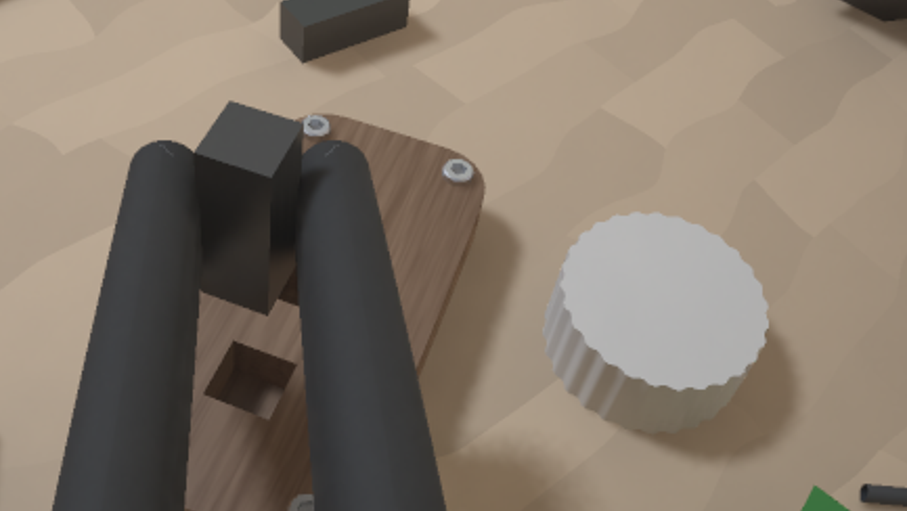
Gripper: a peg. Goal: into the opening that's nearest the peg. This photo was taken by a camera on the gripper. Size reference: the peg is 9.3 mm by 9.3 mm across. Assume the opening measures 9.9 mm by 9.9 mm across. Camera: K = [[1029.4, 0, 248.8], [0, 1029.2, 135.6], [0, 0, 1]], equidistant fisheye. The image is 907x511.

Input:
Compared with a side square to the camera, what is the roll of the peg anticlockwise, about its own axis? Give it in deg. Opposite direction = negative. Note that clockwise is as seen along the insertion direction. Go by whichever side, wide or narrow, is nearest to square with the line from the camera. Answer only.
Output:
-24

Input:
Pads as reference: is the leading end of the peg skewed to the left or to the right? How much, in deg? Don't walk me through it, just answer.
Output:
0°

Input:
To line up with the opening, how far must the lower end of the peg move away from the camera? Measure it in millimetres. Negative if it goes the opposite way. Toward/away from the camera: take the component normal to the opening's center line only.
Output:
-5.5

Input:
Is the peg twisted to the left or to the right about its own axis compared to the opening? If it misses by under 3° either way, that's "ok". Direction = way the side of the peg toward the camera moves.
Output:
ok

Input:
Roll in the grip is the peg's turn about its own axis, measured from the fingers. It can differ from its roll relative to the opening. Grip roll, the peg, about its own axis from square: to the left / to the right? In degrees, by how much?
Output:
left, 24°
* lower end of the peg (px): (249, 277)
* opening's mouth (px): (250, 379)
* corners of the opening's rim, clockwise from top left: (233, 340), (297, 364), (269, 420), (202, 394)
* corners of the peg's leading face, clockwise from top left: (232, 241), (296, 263), (268, 316), (201, 292)
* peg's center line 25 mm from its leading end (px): (249, 140)
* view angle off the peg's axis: 38°
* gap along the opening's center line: 16.0 mm
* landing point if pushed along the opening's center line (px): (249, 346)
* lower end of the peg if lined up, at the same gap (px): (251, 311)
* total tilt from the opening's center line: 0°
